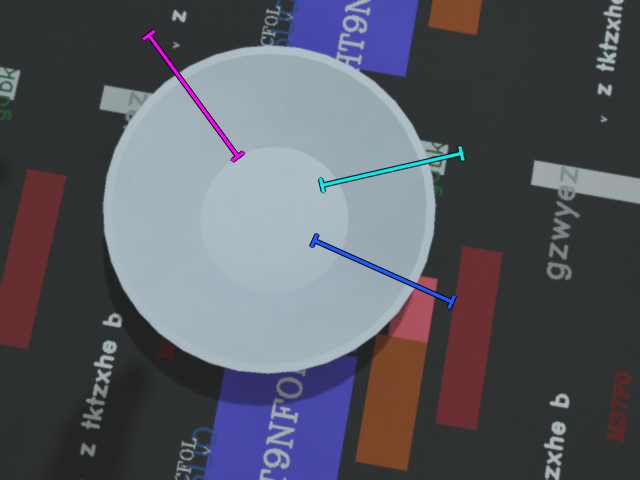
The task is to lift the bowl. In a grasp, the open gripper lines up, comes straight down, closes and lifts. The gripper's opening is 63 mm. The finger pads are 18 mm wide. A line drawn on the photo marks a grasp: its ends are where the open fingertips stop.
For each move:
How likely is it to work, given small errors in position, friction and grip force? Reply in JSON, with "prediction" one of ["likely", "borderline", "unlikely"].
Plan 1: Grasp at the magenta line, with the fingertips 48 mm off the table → {"prediction": "unlikely"}
